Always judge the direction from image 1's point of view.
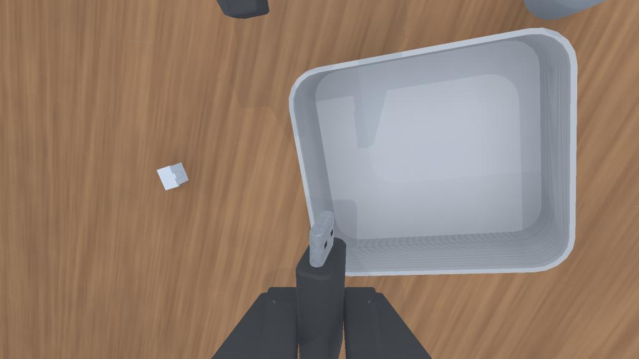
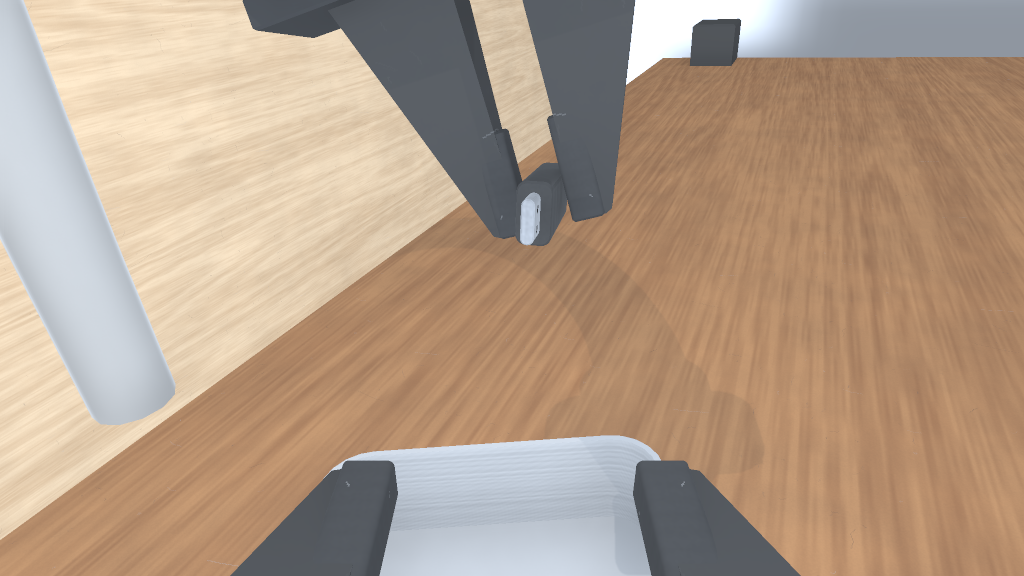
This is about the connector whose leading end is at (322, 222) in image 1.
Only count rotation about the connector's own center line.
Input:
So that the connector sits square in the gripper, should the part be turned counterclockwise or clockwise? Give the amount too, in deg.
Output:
18° counterclockwise
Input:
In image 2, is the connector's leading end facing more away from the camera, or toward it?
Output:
Toward
